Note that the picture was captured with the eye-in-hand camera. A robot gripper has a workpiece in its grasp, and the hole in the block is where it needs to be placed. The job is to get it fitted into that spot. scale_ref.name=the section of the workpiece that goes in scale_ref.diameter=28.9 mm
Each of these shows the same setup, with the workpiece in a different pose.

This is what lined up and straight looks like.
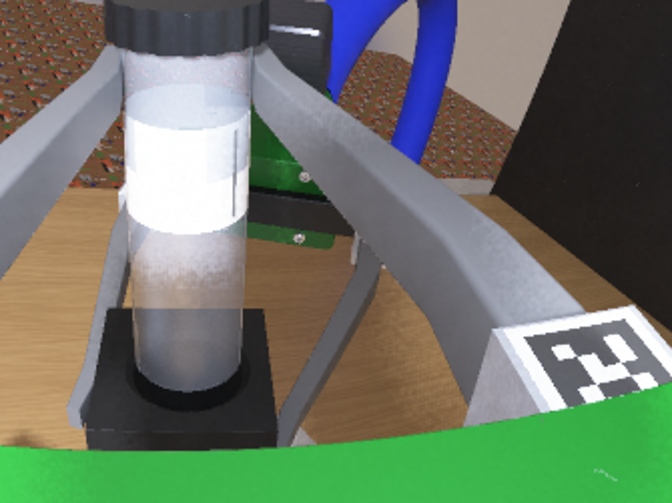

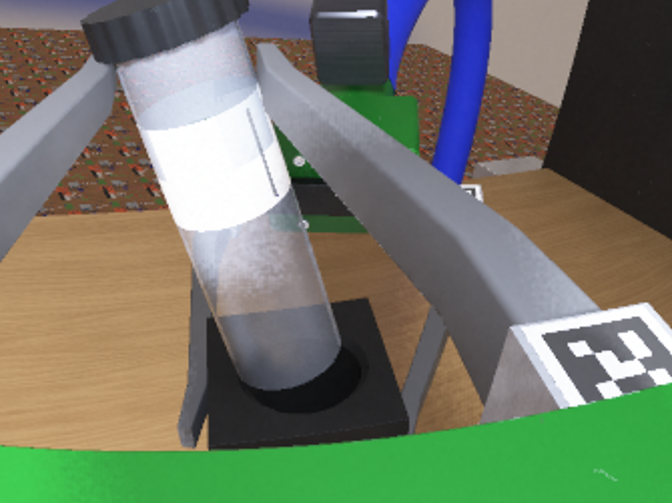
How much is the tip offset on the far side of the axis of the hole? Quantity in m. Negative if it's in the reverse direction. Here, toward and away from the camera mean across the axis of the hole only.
0.0028

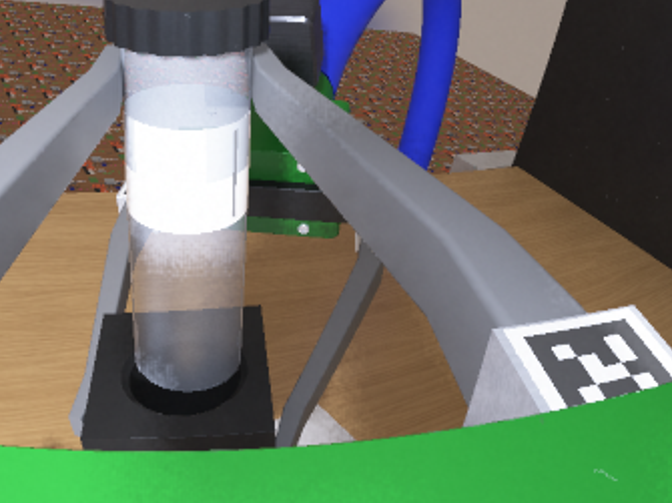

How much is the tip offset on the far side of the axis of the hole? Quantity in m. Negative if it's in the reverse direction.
0.0025
